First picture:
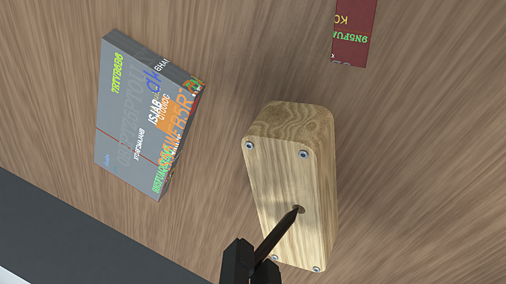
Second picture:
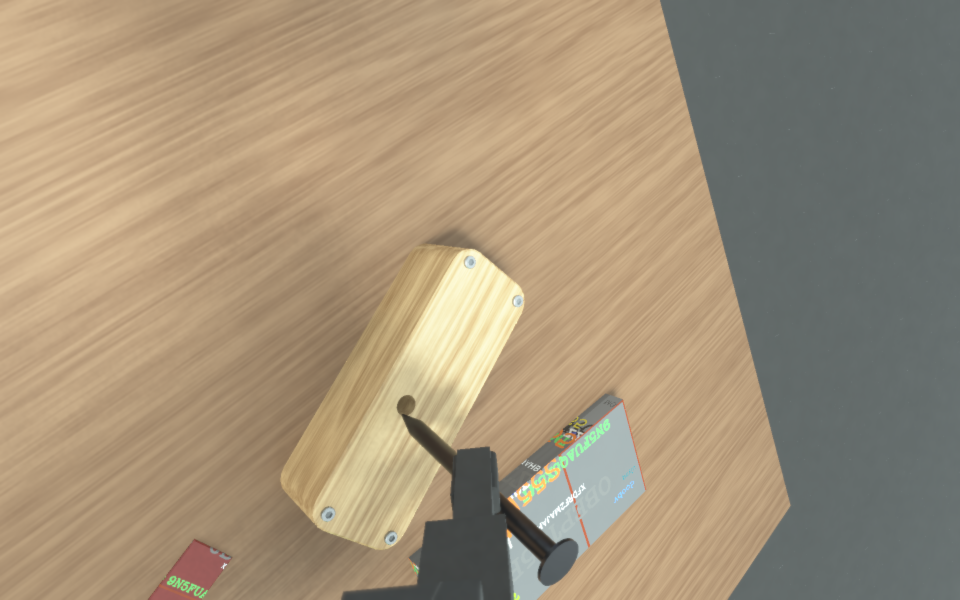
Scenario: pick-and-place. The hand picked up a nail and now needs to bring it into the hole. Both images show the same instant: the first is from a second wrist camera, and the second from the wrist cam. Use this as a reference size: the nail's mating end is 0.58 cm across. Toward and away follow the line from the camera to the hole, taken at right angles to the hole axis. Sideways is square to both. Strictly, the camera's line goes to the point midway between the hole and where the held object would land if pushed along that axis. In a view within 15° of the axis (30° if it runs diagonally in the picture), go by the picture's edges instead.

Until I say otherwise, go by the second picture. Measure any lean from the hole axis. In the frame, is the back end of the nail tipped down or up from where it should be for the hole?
down

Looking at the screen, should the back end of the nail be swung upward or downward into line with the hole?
upward

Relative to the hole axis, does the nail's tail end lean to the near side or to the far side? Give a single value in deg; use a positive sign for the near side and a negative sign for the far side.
-9

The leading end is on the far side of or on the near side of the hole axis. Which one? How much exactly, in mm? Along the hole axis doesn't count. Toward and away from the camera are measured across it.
0.6 mm to the near side

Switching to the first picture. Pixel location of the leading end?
(298, 207)

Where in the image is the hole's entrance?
(298, 209)

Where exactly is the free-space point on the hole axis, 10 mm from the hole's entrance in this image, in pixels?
(292, 224)

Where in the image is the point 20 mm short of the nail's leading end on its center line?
(278, 232)

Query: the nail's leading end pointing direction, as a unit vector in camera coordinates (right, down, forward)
[0.55, -0.48, 0.68]

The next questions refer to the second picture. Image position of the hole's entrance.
(406, 405)

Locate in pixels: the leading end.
(402, 414)

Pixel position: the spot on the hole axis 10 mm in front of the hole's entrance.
(422, 413)

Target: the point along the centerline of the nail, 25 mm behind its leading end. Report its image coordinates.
(445, 455)

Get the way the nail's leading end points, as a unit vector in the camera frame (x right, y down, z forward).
[-0.60, -0.36, 0.72]

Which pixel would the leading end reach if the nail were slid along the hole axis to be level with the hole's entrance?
(400, 413)

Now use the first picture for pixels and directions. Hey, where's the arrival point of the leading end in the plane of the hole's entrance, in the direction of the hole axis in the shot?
(299, 205)
